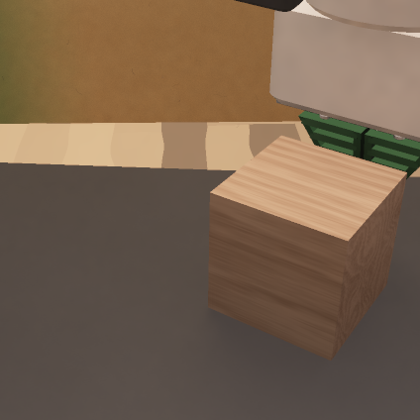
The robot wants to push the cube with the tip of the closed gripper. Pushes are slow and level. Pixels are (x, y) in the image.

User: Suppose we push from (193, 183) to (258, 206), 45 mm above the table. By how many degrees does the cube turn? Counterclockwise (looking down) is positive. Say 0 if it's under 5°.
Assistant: 9
